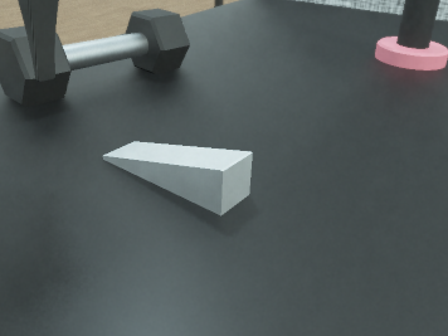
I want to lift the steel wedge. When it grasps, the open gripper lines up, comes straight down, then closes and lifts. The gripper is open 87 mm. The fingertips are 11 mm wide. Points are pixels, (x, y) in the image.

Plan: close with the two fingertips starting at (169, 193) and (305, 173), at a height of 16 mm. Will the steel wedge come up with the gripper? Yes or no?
No
